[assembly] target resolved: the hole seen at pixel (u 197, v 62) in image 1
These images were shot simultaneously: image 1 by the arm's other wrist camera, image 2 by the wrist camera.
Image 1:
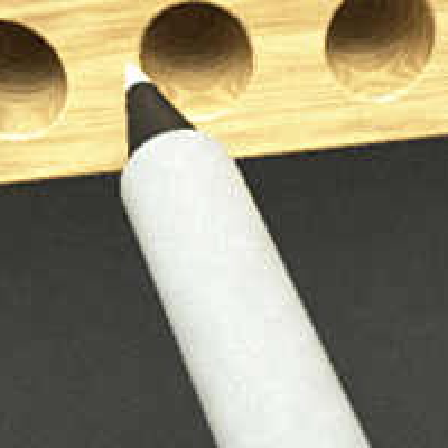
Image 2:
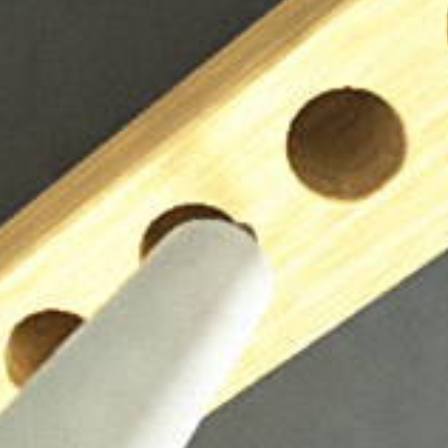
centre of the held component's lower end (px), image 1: (130, 68)
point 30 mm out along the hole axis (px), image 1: (211, 158)
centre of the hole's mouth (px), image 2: (193, 256)
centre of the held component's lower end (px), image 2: (249, 225)
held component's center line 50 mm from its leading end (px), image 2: (173, 326)
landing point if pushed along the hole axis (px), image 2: (249, 222)
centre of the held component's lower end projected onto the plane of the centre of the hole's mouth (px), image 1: (130, 63)
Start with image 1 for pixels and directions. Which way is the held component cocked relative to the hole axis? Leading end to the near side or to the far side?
near side
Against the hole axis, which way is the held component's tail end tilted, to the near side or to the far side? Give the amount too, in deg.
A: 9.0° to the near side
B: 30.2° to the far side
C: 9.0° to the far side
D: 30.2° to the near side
C
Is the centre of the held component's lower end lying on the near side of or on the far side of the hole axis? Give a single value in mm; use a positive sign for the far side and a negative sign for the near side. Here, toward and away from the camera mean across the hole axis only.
-0.4
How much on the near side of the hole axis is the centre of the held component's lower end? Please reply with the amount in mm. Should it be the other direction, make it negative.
0.4
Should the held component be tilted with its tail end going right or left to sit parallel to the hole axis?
left
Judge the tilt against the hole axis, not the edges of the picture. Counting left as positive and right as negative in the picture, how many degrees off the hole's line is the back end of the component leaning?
-12.0°
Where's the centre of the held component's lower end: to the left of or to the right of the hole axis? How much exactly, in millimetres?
left, 11.2 mm
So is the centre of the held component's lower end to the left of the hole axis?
yes
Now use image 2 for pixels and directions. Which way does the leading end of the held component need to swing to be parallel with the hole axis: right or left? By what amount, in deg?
left, 14.8°
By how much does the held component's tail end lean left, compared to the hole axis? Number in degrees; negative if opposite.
14.8
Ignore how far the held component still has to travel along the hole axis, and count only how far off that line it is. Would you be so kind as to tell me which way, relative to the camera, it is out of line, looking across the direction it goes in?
Toward the camera
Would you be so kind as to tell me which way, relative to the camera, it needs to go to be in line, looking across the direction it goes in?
Away from the camera
